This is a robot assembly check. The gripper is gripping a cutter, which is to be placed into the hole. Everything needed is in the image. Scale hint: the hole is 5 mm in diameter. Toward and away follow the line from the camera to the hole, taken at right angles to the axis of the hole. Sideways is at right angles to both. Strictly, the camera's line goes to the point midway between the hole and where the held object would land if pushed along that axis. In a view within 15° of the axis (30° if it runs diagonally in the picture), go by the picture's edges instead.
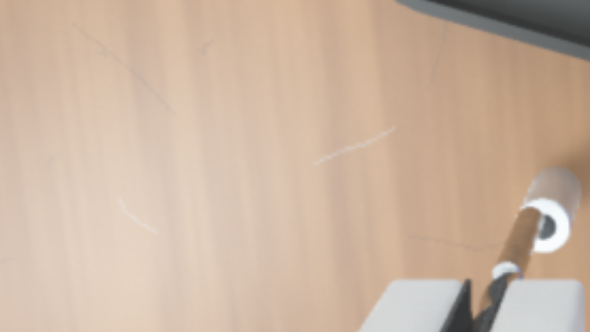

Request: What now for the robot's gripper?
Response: Move the cutter 2.5 mm right and 2.8 mm away from the camera. Then slide it straight in.
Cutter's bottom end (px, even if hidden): (531, 218)
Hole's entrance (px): (543, 226)
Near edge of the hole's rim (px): (547, 214)
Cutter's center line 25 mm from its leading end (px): (509, 271)
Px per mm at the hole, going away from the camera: 5.4
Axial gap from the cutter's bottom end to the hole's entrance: 5.7 mm
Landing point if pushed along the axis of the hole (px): (535, 208)
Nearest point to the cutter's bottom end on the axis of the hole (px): (539, 237)
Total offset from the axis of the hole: 3.7 mm
